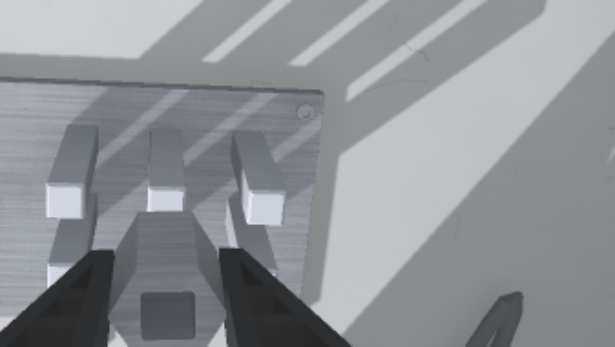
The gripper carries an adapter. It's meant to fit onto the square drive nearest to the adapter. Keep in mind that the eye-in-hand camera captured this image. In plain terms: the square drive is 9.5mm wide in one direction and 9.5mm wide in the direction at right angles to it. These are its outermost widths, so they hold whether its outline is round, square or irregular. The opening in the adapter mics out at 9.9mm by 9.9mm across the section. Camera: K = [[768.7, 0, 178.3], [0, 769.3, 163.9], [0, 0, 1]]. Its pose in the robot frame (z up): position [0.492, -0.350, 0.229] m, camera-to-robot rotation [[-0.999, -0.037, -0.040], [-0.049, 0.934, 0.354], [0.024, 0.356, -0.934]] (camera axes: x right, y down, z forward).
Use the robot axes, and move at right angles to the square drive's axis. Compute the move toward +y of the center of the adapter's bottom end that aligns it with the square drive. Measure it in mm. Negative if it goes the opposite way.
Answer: 2
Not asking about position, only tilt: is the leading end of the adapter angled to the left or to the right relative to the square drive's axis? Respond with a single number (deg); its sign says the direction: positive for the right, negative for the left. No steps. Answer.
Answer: -0.6
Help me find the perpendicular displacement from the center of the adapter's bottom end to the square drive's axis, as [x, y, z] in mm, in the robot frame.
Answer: [-0.6, 2.3, 0.0]
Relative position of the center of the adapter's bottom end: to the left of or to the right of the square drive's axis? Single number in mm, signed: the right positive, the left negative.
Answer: 0
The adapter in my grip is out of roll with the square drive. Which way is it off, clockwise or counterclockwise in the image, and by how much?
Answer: Counterclockwise, by 3.2°.
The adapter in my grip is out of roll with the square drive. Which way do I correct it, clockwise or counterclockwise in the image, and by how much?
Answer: Clockwise, by 3.2°.
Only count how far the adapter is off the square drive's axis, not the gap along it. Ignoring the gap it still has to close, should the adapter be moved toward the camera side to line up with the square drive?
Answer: No
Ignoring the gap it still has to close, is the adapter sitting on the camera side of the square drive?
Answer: Yes
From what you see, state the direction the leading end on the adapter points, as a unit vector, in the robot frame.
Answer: [0.01, 0.01, -1.00]
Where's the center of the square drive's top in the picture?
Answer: [166, 205]
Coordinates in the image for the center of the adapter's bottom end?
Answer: [165, 251]
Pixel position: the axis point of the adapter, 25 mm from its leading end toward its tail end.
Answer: [167, 313]
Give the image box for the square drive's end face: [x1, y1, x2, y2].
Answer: [149, 190, 183, 220]
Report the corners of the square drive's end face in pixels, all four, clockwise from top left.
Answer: [151, 190], [183, 191], [181, 220], [149, 219]
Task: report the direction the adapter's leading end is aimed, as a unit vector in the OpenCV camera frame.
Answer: [-0.03, -0.35, 0.94]
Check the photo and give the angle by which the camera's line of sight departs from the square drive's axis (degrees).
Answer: 23.9 degrees
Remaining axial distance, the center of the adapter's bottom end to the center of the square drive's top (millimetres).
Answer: 29 mm
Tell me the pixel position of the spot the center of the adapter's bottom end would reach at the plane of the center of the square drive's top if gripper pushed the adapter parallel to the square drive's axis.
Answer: [164, 196]
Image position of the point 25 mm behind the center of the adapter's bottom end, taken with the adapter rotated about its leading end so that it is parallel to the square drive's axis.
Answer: [166, 315]
